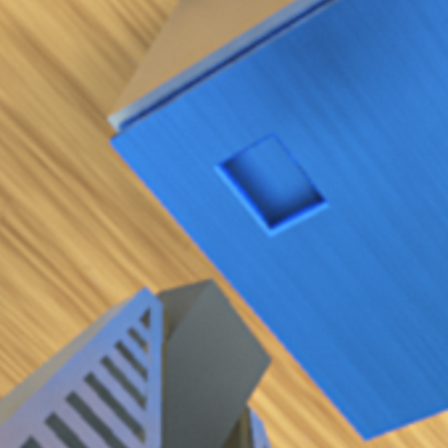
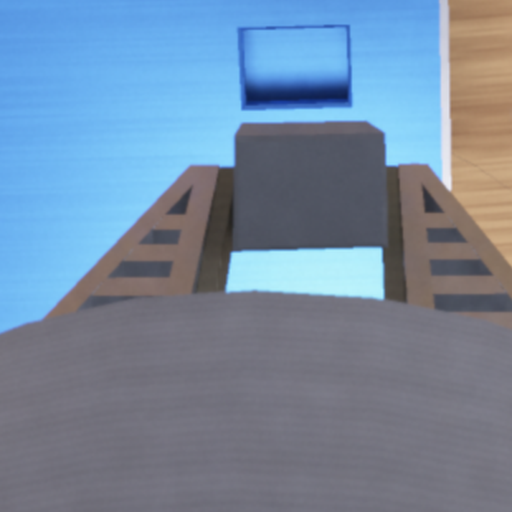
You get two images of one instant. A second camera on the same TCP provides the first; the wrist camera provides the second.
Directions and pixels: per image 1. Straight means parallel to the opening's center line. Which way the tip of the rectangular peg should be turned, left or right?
It should be turned to the left.
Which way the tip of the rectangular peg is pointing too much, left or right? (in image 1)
It points too much to the right.
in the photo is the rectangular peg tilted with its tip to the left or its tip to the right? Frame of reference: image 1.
right
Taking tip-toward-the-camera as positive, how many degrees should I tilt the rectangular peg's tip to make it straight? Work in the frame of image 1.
-10 degrees
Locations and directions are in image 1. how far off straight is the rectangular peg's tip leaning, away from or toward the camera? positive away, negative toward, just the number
-10°
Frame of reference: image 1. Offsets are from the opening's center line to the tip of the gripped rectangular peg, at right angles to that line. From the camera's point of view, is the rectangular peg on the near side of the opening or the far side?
The near side.
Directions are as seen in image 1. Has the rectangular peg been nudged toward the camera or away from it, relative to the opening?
Toward it
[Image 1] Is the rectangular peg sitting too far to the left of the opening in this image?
Yes
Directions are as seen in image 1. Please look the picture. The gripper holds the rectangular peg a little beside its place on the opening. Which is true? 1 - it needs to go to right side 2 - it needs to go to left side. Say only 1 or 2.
1
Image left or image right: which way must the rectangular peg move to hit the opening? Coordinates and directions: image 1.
Image right
